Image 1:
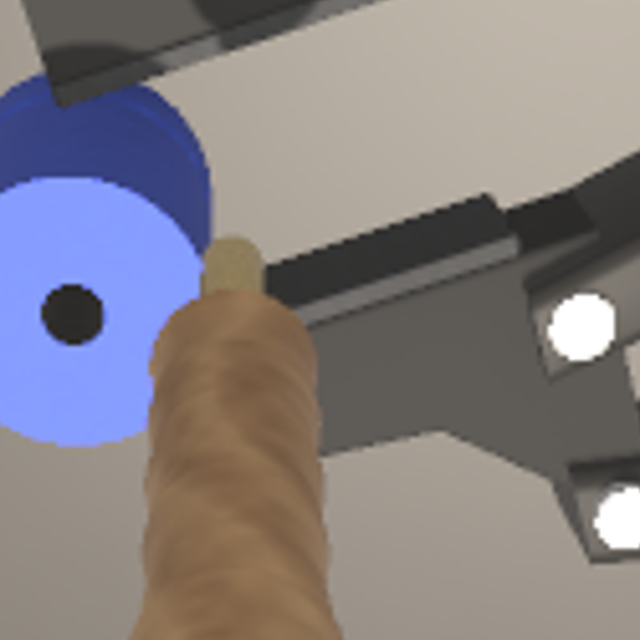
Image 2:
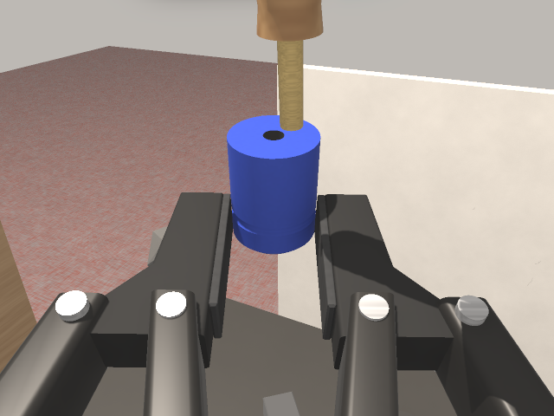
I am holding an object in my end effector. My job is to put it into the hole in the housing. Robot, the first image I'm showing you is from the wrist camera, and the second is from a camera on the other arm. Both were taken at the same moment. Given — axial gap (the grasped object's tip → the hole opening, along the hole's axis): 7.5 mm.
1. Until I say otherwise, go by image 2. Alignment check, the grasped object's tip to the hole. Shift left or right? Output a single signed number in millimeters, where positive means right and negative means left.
-3

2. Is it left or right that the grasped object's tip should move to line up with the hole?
left

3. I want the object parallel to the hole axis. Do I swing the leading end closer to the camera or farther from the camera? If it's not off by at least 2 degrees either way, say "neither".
neither

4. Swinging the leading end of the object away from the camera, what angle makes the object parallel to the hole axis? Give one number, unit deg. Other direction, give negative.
0.7

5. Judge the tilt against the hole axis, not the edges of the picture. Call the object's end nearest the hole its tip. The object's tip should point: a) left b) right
a

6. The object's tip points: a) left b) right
b

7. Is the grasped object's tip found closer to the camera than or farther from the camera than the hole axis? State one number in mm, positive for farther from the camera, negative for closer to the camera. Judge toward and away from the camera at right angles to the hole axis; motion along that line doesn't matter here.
-11

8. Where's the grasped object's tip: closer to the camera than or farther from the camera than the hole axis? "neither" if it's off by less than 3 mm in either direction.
closer
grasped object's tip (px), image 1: (232, 264)
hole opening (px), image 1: (73, 315)
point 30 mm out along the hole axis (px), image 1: (51, 521)
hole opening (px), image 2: (273, 135)
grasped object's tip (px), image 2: (291, 126)
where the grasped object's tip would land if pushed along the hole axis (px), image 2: (290, 166)
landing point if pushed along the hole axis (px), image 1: (231, 220)
